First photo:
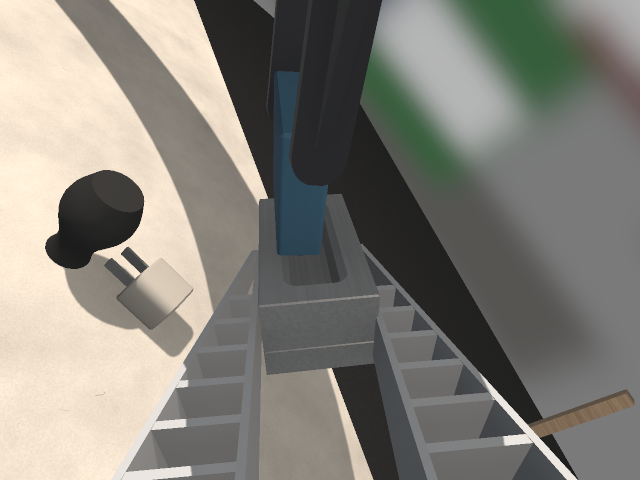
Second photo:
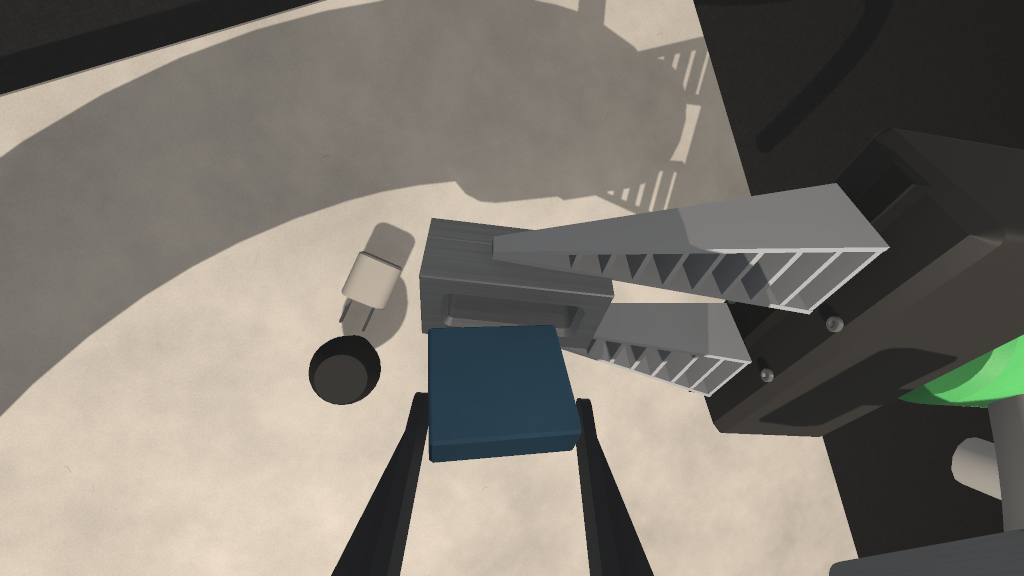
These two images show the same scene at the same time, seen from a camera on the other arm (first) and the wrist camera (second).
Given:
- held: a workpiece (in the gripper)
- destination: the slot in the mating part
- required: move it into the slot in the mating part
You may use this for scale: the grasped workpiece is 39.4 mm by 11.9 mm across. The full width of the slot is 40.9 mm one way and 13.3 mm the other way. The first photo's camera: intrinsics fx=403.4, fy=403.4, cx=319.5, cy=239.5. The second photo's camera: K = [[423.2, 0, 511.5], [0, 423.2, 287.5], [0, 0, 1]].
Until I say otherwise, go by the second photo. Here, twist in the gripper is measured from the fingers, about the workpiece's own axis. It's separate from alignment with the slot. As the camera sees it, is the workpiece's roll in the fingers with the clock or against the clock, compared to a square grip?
with the clock
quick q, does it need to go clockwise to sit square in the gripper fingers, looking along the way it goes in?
no
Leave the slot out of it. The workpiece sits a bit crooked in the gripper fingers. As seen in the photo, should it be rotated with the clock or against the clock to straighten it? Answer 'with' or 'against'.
against
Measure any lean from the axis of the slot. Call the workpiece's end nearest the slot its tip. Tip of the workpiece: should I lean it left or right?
Right.
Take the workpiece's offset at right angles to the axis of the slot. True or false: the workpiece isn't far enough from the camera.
False
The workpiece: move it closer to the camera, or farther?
Closer
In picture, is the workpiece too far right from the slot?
No
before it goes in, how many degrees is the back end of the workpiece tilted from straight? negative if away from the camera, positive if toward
+4°
